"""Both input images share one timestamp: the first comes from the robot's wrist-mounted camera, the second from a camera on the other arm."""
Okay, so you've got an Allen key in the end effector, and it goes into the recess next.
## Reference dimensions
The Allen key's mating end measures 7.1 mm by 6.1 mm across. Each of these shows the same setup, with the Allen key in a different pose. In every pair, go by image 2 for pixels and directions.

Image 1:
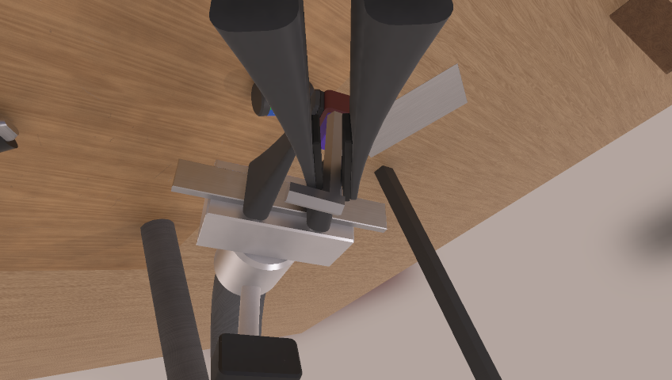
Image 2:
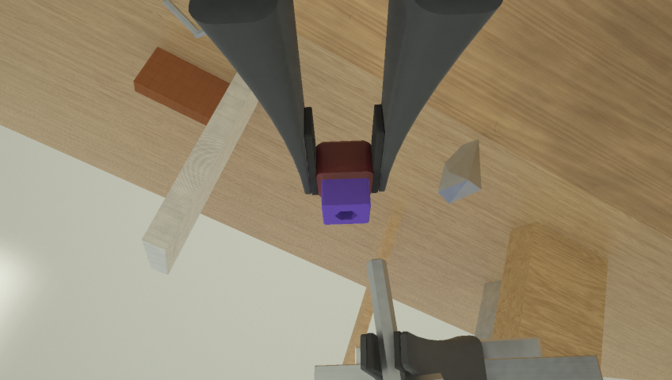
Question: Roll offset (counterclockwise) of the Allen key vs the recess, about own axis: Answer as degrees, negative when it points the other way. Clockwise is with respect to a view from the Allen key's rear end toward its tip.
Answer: 2

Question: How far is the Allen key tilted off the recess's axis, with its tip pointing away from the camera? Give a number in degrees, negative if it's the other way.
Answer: -4

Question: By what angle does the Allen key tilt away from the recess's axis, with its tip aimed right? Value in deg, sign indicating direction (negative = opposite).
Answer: -4
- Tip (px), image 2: (375, 260)
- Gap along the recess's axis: 8.0 mm

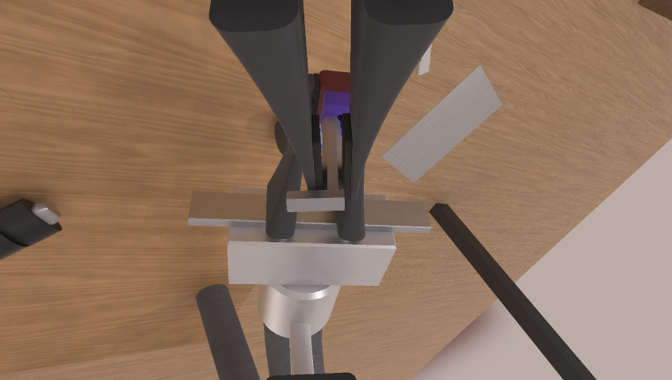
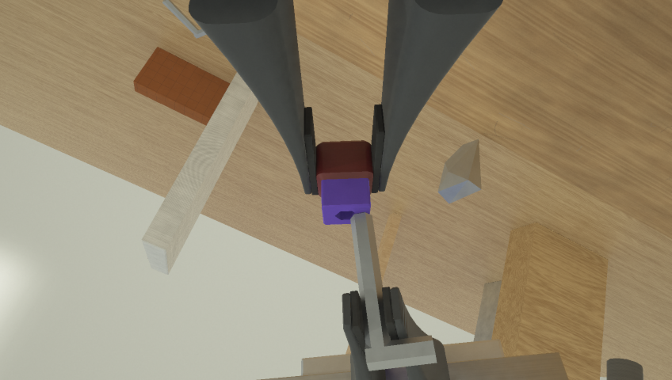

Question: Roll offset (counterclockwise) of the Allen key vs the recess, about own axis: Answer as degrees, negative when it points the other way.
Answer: 11

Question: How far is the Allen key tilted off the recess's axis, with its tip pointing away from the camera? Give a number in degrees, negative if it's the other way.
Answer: -1

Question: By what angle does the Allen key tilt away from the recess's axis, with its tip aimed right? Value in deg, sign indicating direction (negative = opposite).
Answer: -4
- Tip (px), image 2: (361, 216)
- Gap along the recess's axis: 0.3 mm

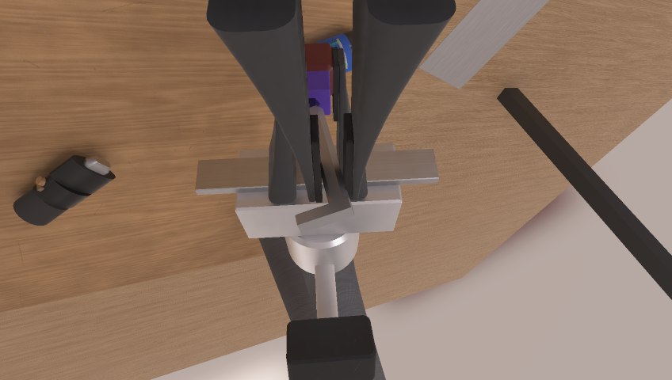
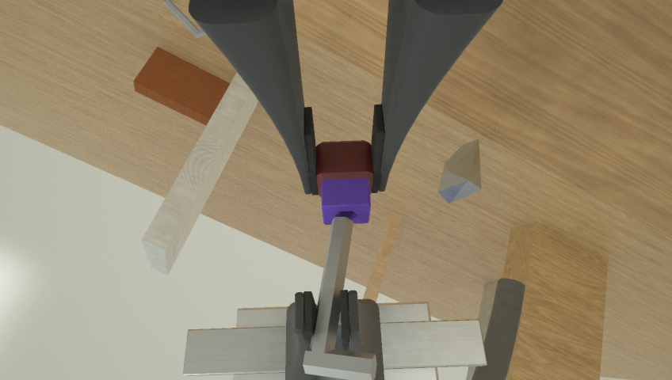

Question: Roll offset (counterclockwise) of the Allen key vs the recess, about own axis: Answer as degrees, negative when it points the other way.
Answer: 14

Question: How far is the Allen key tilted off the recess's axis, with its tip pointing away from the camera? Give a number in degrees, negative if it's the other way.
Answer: 1

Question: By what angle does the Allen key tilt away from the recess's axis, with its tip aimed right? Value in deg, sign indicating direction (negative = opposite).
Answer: 11
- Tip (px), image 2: (342, 220)
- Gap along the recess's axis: 2.2 mm

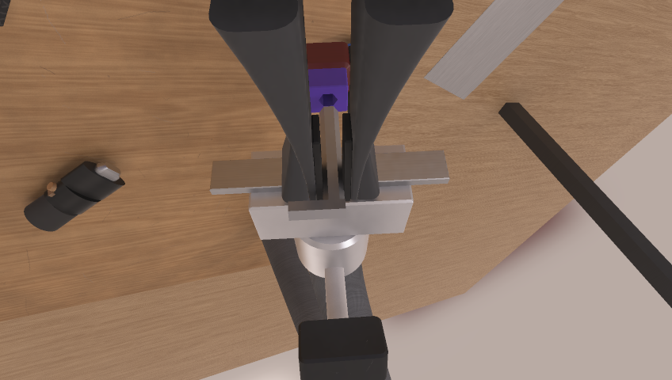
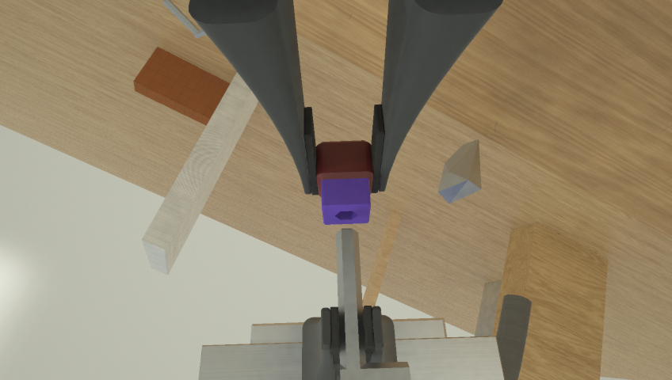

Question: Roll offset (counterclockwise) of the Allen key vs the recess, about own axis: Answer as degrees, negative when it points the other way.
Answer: 0

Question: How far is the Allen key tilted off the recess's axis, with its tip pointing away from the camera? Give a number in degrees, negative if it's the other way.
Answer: 0

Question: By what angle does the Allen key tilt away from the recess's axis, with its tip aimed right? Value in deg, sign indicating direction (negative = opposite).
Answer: 0
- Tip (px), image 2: (347, 231)
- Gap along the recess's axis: 5.6 mm
